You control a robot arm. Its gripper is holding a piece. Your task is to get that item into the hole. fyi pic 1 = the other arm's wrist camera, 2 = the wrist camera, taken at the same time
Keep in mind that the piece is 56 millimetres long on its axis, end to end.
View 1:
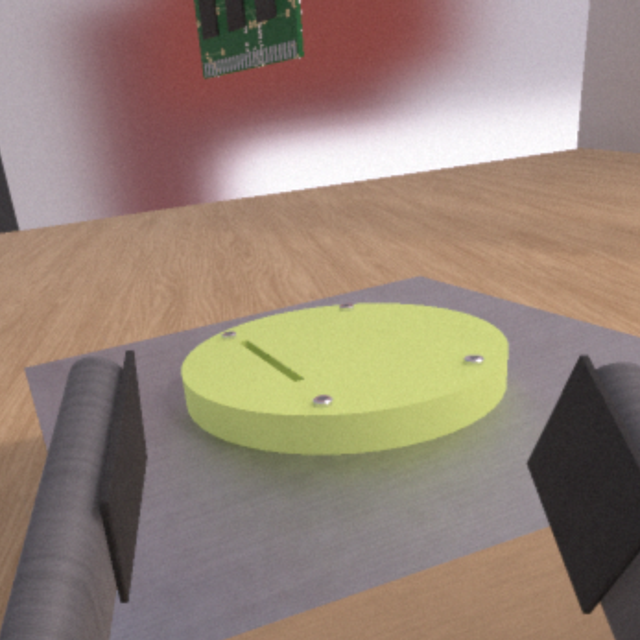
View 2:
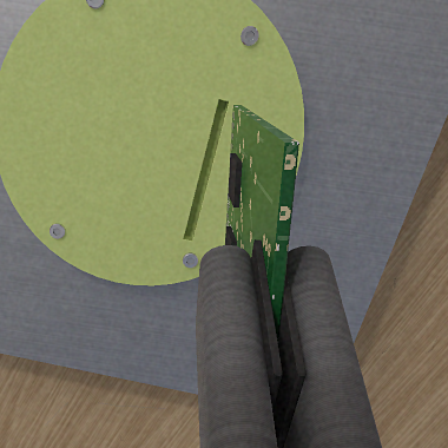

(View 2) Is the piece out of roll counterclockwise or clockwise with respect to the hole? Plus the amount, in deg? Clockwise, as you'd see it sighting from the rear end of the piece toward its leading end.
12° counterclockwise
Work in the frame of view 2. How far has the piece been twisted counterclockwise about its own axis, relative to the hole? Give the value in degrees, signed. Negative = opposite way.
12
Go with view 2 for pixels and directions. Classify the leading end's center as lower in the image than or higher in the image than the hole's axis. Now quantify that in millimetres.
5.2 mm higher
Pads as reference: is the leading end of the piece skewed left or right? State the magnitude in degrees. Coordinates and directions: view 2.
0°
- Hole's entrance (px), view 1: x=268, y=358
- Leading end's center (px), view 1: x=249, y=69
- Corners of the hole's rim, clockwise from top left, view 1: x=238, y=341, x=246, y=339, x=304, y=378, x=294, y=381
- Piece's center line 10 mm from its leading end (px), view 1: x=244, y=27
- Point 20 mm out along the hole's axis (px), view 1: x=262, y=301
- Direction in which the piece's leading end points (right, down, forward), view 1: [0.14, 0.89, 0.44]
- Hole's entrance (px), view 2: x=205, y=173
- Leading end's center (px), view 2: x=229, y=223
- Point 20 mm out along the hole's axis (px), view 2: x=208, y=185
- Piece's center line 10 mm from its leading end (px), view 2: x=234, y=236
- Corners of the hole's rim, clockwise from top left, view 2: x=219, y=99, x=229, y=101, x=192, y=241, x=183, y=239
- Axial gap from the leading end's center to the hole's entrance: 87.2 mm
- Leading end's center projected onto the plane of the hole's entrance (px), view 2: x=205, y=158
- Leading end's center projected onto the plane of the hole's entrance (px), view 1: x=277, y=361
